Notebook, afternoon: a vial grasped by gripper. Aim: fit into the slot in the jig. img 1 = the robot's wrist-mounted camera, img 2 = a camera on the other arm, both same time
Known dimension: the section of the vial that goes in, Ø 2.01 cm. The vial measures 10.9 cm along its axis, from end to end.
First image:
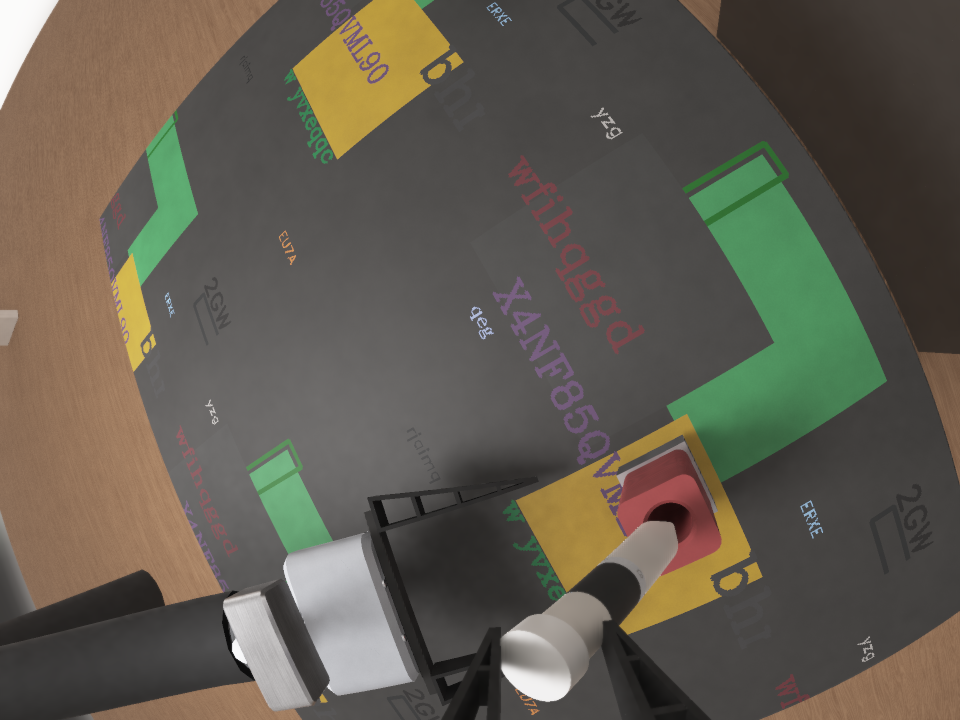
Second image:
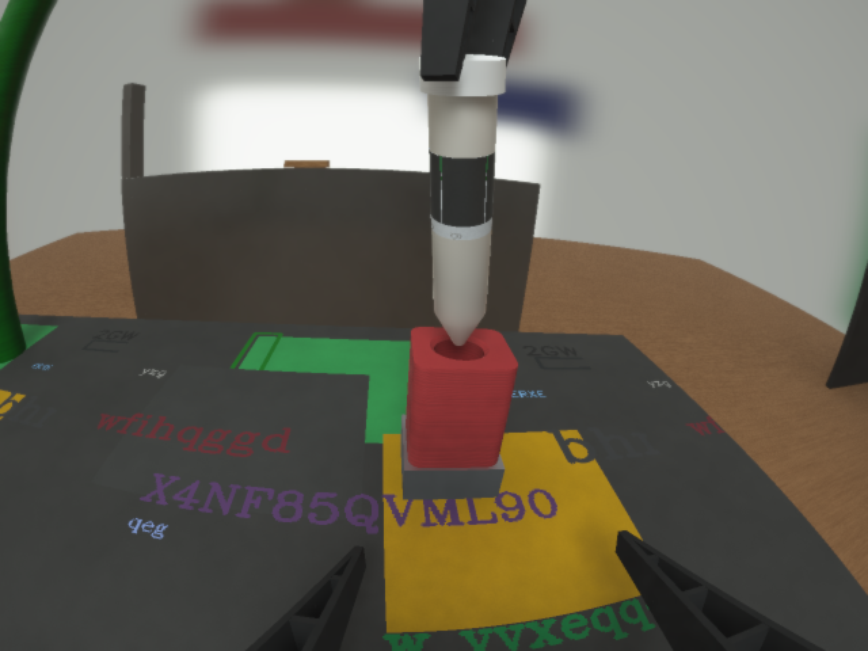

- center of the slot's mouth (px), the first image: [669, 526]
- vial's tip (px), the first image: [669, 527]
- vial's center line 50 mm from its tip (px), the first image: [624, 577]
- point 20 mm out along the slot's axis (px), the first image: [670, 543]
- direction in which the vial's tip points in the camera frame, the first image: [0.64, -0.08, 0.77]
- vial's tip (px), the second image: [459, 341]
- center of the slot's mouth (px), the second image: [459, 346]
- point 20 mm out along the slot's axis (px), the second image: [464, 301]
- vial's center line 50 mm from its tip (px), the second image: [461, 235]
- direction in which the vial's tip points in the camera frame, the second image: [0.02, 0.74, 0.67]
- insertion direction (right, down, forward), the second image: [-0.08, 0.92, 0.39]
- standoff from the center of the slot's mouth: 2 mm
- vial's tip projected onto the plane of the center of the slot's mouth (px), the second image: [458, 346]
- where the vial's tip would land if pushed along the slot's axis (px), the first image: [669, 525]
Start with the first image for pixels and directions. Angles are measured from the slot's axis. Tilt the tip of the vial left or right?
Left
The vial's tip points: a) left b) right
b
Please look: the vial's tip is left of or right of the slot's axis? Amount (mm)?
0 mm
